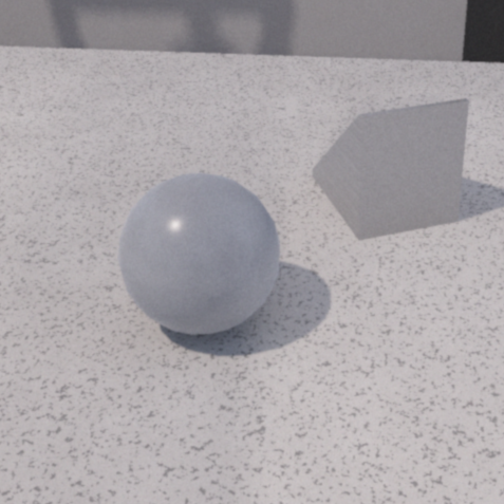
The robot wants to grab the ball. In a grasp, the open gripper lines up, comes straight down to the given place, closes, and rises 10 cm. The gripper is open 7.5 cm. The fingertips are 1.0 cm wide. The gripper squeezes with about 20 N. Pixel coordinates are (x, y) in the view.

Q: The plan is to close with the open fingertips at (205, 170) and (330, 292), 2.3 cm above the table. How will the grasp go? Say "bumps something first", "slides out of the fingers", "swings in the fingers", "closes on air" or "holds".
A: slides out of the fingers
